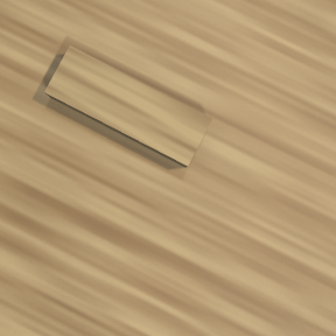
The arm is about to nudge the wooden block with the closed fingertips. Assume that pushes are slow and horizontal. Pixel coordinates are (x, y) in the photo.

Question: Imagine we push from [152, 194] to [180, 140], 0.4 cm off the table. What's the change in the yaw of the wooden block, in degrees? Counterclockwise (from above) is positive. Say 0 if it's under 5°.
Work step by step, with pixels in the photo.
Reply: In the photo, it goes mostly up.
The center of mass is at [128, 107].
The push's line passes right of the center of mass.
Pushing up, right of the center of mass, turns it counterclockwise.
Answer: 28
